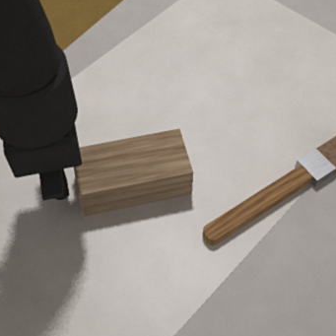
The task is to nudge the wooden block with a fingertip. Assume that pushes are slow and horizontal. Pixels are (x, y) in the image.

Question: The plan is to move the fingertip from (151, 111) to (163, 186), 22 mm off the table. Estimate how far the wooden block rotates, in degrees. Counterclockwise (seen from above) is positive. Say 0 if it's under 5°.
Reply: -50
